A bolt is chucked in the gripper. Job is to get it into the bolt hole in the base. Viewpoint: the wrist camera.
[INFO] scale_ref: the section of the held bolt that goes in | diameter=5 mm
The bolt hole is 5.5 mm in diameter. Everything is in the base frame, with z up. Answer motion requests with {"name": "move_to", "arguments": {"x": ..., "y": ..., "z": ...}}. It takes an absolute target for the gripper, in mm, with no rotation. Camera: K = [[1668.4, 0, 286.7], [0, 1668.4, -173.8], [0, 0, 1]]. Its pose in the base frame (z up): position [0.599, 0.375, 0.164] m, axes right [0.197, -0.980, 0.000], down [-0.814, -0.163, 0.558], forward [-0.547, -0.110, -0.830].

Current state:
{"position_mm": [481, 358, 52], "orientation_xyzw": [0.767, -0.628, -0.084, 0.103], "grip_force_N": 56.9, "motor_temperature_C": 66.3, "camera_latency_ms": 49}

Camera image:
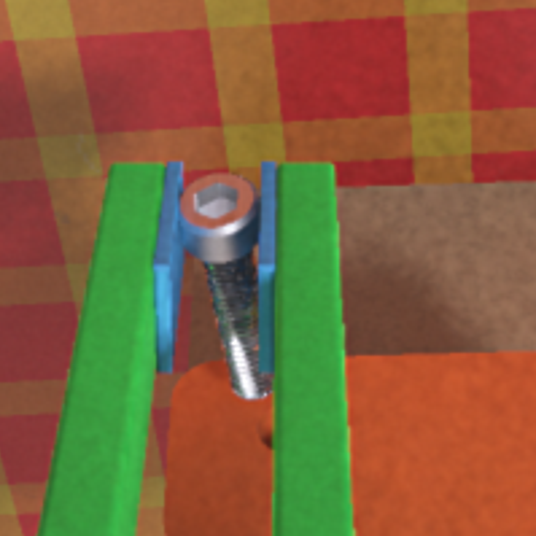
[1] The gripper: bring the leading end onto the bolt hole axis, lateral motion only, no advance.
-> {"name": "move_to", "arguments": {"x": 482, "y": 355, "z": 55}}
